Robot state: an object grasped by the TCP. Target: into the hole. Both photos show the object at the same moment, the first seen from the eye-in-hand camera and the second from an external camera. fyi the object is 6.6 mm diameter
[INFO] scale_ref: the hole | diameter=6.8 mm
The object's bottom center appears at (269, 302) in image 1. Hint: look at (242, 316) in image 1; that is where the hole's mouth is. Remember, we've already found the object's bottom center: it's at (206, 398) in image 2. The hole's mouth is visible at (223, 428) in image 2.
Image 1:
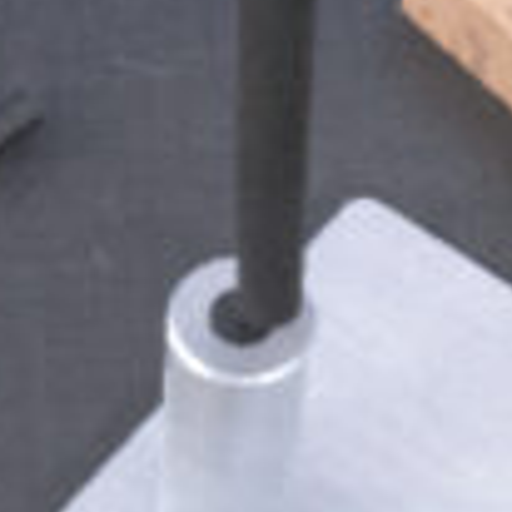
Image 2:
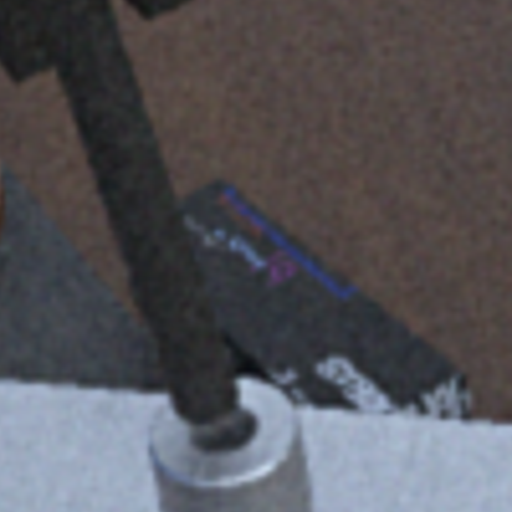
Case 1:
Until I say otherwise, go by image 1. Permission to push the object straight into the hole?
No. Tilt the object's tail end 3.1° to the right and 6.5° toward the viewer, pivoting on its bottom. Move the object 0.002 m to the left and 0.001 m toward the viewer. Then push it straight in.
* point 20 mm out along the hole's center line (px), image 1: (253, 196)
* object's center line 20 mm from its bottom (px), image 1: (273, 160)
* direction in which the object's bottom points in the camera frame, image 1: [-0.02, 0.71, 0.70]
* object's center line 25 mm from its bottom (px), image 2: (146, 221)
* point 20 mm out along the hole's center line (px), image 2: (195, 272)
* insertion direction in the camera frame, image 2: [0.06, 0.80, 0.60]
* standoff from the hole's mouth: 0.002 m
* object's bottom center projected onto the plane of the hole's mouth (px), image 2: (209, 414)
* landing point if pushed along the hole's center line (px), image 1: (267, 313)
